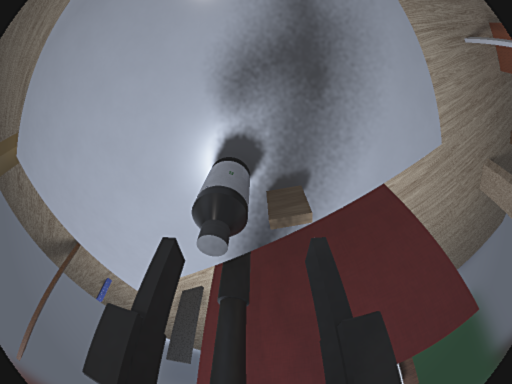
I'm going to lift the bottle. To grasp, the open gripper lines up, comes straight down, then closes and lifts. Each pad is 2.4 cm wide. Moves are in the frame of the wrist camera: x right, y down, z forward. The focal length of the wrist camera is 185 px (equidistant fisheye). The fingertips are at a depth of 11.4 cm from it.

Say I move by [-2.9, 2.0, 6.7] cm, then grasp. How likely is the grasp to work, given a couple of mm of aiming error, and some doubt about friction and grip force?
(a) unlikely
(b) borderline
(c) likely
a

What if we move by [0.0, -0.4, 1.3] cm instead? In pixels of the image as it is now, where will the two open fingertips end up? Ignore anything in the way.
[187, 238] and [302, 238]

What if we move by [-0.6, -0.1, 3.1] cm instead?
[188, 236] and [290, 236]
